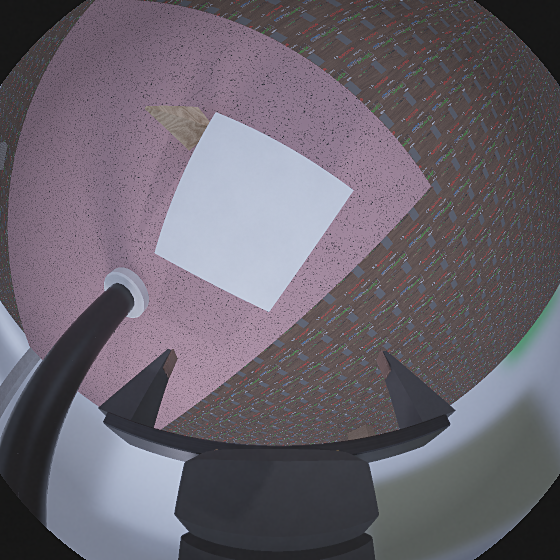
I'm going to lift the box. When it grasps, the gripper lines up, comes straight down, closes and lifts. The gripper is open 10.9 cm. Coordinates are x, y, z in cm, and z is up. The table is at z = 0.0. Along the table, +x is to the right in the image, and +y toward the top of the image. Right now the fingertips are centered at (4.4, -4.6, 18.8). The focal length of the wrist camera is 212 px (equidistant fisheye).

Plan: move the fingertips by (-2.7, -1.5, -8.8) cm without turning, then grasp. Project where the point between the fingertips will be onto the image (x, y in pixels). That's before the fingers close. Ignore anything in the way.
(247, 294)

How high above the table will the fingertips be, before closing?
10.0 cm

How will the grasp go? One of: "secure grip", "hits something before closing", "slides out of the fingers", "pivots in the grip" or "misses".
misses
